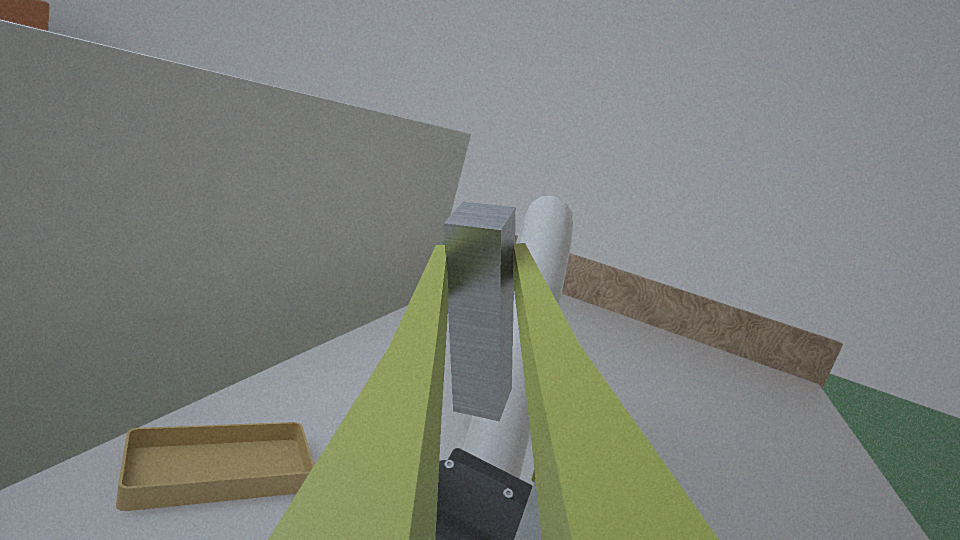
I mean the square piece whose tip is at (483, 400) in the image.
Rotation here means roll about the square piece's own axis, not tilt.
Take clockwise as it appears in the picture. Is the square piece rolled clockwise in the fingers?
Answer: yes

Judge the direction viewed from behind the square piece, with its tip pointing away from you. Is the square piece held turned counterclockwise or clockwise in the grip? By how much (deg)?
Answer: 18° clockwise
